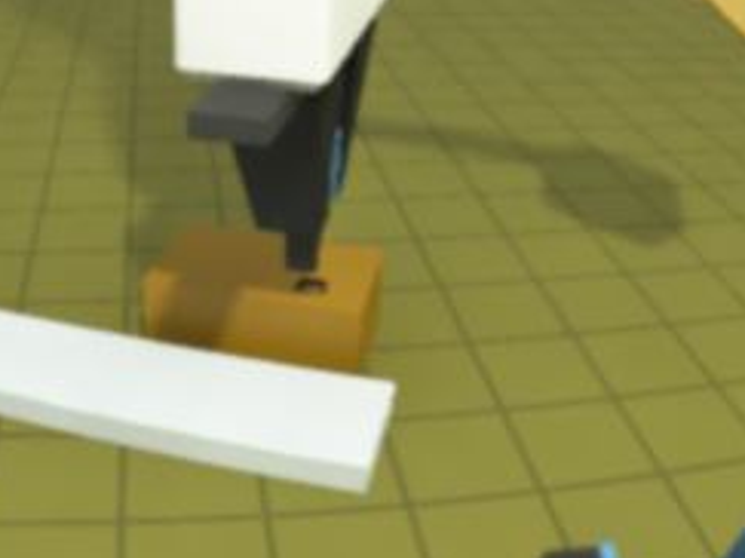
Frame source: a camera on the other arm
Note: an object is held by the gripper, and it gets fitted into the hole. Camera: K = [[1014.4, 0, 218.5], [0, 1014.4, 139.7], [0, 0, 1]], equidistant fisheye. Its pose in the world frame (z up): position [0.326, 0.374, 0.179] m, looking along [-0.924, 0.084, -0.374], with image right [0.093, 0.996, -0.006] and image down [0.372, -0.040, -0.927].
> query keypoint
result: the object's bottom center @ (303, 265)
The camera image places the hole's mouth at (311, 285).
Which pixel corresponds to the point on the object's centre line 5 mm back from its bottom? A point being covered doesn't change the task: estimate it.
(303, 248)

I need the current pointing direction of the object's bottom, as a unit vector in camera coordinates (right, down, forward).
[0.02, 0.91, 0.42]

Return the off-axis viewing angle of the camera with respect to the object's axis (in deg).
58 degrees

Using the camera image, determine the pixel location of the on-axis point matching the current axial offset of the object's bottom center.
(313, 246)

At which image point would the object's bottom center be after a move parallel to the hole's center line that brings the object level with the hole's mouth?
(302, 304)

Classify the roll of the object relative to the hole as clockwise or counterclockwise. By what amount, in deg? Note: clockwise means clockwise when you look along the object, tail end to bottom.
Hard to tell from this view: probably between 20 degrees clockwise and 27 degrees counterclockwise. A closer look or another angle would help.

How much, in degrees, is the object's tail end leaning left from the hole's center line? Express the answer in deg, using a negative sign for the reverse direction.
1

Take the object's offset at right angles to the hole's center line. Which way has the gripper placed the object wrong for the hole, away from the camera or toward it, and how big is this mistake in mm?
Toward the camera, 10.3 mm.

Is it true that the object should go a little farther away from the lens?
Yes

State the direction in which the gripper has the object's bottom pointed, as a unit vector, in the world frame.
[-0.05, 0.02, -1.00]

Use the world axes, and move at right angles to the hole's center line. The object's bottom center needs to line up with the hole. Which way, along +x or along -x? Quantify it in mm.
-x, 9.7 mm

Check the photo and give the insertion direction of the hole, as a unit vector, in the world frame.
[0.00, 0.00, -1.00]

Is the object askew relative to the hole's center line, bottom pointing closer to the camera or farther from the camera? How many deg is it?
Hard to tell from this view: somewhere between 18 degrees closer and 11 degrees farther. I'd look again from closer, or from another side.

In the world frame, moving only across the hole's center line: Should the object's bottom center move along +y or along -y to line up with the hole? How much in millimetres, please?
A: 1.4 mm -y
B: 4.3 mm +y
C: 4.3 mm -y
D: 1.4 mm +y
B
